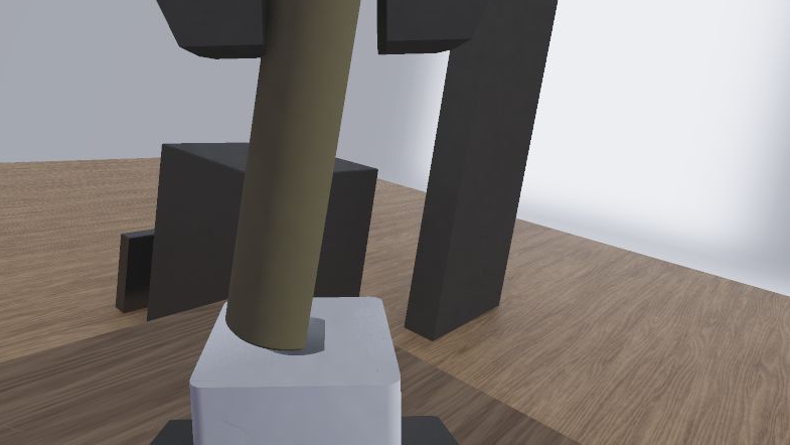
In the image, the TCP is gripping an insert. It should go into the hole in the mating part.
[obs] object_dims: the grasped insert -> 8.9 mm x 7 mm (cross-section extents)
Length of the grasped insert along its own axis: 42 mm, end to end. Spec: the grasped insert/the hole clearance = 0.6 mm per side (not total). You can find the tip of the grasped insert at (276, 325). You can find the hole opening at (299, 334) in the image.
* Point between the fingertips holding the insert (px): (325, 54)
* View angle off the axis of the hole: 63°
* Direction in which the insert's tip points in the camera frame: [-0.15, 0.98, 0.15]
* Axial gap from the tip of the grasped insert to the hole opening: 10.6 mm
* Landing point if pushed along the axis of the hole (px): (281, 439)
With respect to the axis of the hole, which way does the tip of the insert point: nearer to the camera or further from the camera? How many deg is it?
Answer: 1° further
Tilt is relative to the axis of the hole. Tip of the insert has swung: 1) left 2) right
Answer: 1
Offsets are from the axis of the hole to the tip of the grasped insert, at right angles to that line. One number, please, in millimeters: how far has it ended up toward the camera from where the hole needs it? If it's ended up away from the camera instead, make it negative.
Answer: +19.4 mm
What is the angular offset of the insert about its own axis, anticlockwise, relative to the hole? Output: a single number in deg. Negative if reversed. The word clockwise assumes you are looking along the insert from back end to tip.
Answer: 0
